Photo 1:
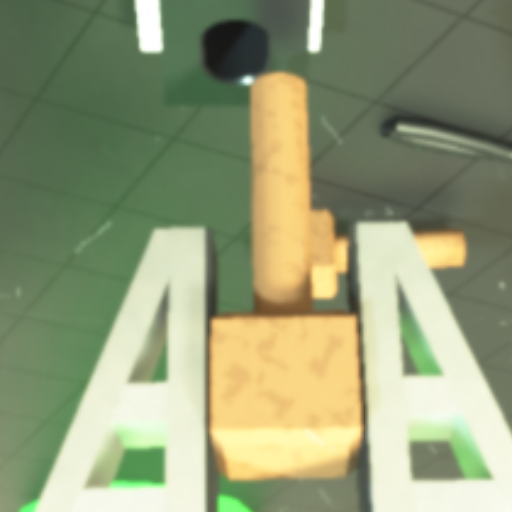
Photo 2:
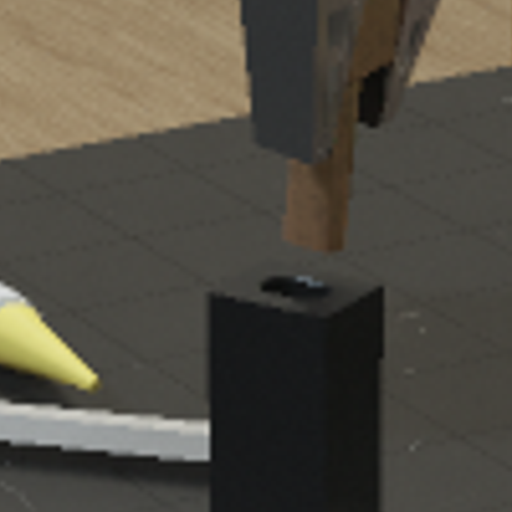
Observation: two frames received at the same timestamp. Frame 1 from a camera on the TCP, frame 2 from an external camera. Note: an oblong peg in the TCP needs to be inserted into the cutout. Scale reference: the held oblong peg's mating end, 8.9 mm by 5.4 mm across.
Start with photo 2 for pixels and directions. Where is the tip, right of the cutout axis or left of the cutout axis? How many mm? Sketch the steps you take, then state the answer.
Tip at [314, 241], cutout at [295, 287]
Gap along the axis ≈ 5.4 mm
Pushed straight in, it lands at [314, 278]
Its miss has a component of 18.6 px right
Scale that way ≈ 7.3 px/mm
Offset = 18.6 / 7.3 = 2.5 mm
=> Right, 2.5 mm

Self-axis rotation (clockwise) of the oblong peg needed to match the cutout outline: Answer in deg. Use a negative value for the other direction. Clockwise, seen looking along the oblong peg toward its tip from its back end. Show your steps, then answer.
Across its tip, its midline runs from [286, 233] to [342, 249]
Matched to the cutout, that would run from [287, 232] to [341, 250]
So it's rolled about 2° counterclockwise
=> 2

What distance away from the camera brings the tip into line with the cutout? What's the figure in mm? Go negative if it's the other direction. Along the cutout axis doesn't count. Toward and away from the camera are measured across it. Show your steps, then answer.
Photo 2: tip at [314, 241], cutout at [295, 287]
Photo 1: tip at [278, 96], cutout at [235, 52]
Let g be the gap along the axis, d the offset away from photo 2's camera, and s the offset to the right in photo 2
s ≈ 2.5 mm
In photo 2 it looks 6.3 mm out along the axis: 0.94 g + 0.35 d = 6.3
In photo 1 it looks 4.3 mm across the axis (right is positive): 0.85 d + 0.52 s = 4.3
Solving: g = 5.4 mm, d = 3.5 mm
=> -3.5

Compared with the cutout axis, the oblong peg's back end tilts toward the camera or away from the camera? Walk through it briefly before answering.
If it were straight, the oblong peg would be seen about 70° from end-on
It's seen about 67° from end-on
Its back end leans 70 - 67 = 3° toward the camera, so its tip points away from the camera
=> Toward
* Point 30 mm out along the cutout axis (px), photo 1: [235, 317]
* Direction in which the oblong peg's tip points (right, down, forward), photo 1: [-0.01, -0.85, 0.53]
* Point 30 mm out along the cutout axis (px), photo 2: [295, 73]
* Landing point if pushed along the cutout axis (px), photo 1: [277, 54]

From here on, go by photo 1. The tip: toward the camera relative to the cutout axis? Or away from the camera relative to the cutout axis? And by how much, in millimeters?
Away, 0.4 mm
